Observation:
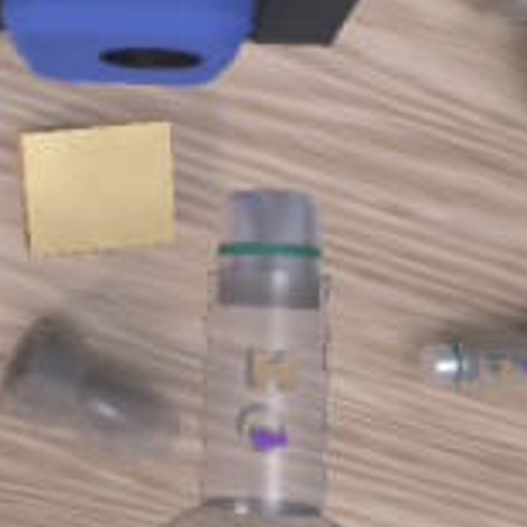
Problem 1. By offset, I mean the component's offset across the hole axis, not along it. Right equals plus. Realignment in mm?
-12.1 mm

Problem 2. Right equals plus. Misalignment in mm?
12.1 mm
